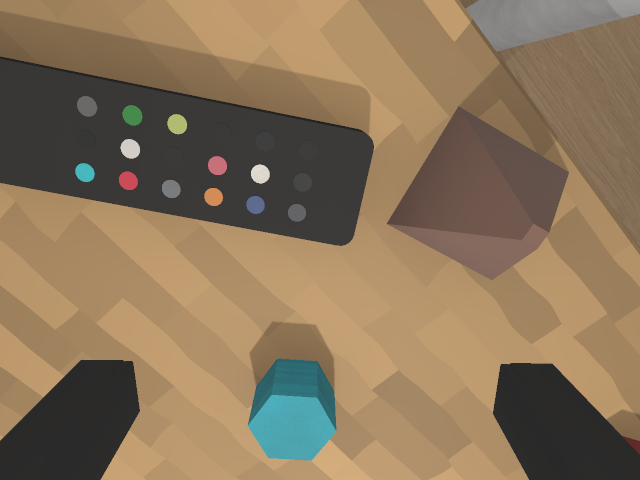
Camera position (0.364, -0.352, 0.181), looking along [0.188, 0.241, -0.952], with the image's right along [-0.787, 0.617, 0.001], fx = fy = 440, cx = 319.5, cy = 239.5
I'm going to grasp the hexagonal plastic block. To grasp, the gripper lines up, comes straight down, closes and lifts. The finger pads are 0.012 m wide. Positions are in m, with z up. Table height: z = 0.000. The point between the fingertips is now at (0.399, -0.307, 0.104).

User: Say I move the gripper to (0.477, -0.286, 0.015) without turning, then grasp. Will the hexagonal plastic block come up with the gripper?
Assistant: No

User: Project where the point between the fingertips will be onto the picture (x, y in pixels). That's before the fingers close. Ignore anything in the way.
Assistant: (210, 385)

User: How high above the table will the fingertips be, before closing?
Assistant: 0.015 m

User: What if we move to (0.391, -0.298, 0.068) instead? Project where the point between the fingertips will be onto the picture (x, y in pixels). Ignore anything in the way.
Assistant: (359, 314)

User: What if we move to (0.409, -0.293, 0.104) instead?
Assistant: (323, 452)
